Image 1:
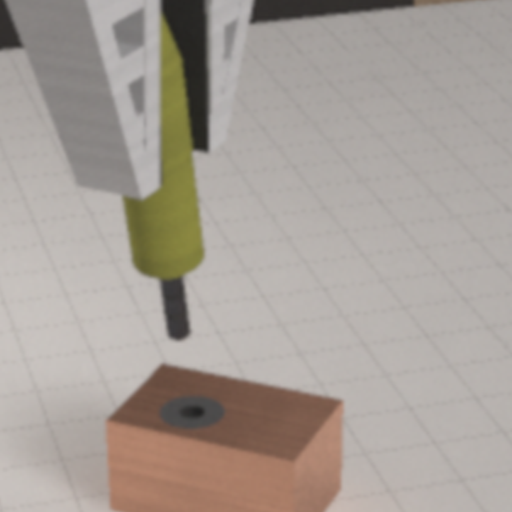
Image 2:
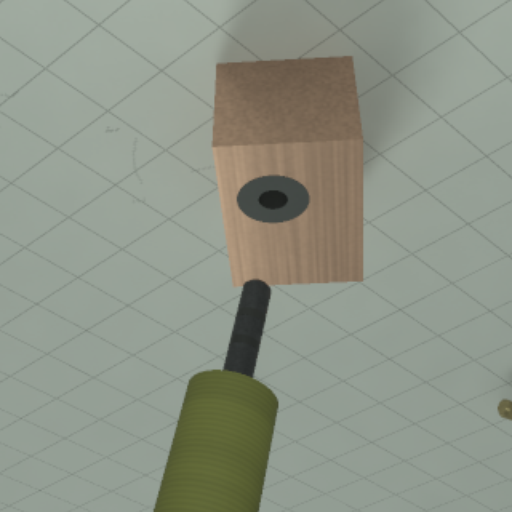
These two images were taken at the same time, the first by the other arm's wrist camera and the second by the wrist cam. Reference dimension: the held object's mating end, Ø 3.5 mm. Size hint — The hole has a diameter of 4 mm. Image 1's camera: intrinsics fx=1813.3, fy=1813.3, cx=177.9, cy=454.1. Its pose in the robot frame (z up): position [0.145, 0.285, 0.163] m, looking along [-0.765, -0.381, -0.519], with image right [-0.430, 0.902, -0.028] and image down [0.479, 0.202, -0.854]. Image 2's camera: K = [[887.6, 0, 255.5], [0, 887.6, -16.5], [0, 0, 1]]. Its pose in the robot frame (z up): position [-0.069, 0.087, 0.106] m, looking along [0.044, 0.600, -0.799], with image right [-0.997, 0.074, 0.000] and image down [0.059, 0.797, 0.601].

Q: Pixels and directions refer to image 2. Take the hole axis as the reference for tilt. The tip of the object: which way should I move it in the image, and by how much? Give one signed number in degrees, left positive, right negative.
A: 12°
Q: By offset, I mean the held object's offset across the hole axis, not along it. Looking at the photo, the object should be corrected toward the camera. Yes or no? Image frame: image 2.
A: No
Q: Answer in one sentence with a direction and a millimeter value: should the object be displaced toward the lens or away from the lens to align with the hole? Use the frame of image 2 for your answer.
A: It should be displaced 0.6 mm away from the lens.
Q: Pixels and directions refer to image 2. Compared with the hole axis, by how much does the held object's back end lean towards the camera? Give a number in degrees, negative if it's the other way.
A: -1
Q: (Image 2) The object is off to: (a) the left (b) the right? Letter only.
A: a
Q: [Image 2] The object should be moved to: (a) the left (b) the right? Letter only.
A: b
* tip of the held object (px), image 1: [179, 335]
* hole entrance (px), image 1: [192, 412]
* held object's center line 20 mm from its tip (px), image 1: [163, 221]
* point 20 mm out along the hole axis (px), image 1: [188, 291]
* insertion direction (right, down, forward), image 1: [0.03, 0.85, 0.52]
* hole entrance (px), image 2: [273, 199]
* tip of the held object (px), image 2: [258, 285]
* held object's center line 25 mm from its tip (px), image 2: [208, 500]
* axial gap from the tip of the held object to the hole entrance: 13.6 mm
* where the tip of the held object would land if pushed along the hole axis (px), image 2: [258, 196]
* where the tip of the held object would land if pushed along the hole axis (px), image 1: [181, 417]
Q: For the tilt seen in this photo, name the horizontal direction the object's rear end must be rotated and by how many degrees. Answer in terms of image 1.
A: Right, 5°
